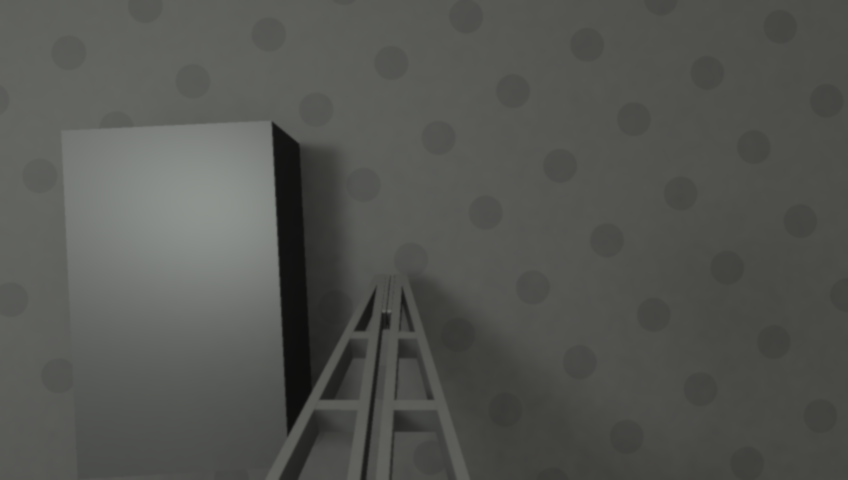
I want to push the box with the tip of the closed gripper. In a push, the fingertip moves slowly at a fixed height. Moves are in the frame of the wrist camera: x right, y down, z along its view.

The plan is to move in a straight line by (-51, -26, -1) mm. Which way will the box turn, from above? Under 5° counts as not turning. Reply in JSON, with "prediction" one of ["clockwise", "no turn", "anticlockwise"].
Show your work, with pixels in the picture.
The push goes from (391, 283) to (249, 210).
In the picture, it goes mostly left.
The center of mass is at (200, 293). Projected to the push's height, it's at (205, 291).
The push's line passes above the center of mass.
Pushing left, above the center of mass, turns it counterclockwise.
Answer: {"prediction": "anticlockwise"}

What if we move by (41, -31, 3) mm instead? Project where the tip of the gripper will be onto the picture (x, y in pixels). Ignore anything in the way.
(503, 198)
